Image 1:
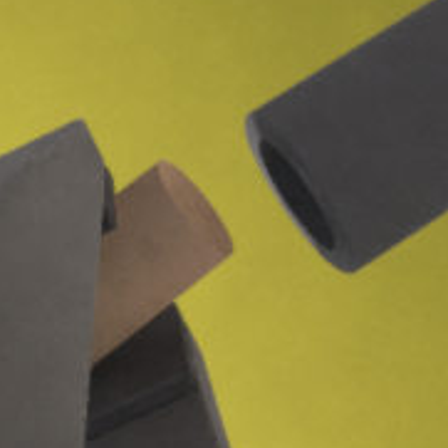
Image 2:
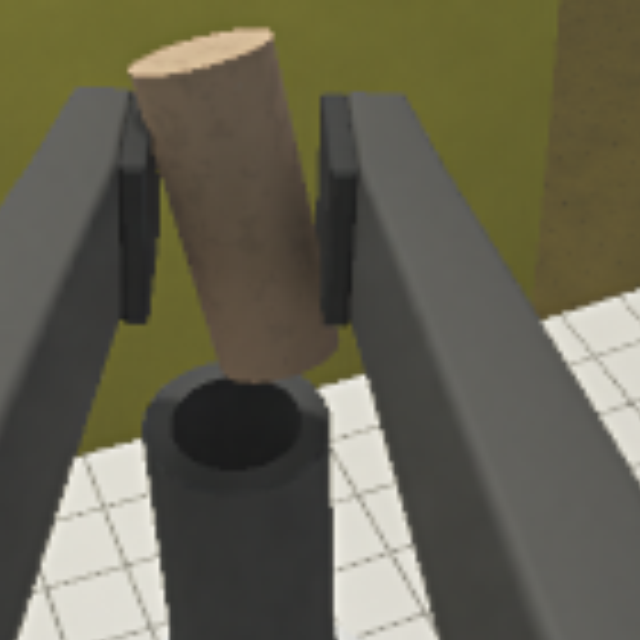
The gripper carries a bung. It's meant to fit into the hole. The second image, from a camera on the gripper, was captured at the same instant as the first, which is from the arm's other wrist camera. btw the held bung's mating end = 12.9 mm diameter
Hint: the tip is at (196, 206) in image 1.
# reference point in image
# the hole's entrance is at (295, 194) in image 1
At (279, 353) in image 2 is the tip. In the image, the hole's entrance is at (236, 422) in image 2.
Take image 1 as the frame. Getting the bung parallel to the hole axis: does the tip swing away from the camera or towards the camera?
Away
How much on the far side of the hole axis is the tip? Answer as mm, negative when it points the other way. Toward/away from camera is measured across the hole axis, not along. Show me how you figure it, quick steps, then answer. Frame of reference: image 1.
Image 1: tip at (196, 206), hole at (295, 194)
Image 2: tip at (279, 353), hole at (236, 422)
Let g be the gap along the axis, d the offset away from image 1's camera, and s the offset downward in image 1
s ≈ -4.4 mm
In image 1 it looks 9.2 mm out along the axis: 0.98 g + 0.21 d = 9.2
In image 2 it looks 6.4 mm out along the axis: 0.7 g + 0.69 d - 0.19 s = 6.4
Solving: g = 9.8 mm, d = -1.9 mm
Final answer: -1.9
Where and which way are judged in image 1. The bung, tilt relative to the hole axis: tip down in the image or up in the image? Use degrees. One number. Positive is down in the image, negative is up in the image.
-5
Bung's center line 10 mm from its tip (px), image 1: (123, 263)
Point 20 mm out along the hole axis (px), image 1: (134, 297)
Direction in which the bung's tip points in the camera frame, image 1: [0.75, -0.63, -0.21]
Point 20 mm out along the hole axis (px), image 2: (225, 273)
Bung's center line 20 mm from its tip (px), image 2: (230, 164)
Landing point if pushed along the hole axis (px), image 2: (282, 422)
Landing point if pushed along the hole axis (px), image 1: (274, 157)
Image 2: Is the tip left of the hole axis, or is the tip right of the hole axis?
Right
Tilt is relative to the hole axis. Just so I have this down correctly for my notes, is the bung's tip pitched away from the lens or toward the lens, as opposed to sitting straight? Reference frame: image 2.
Toward
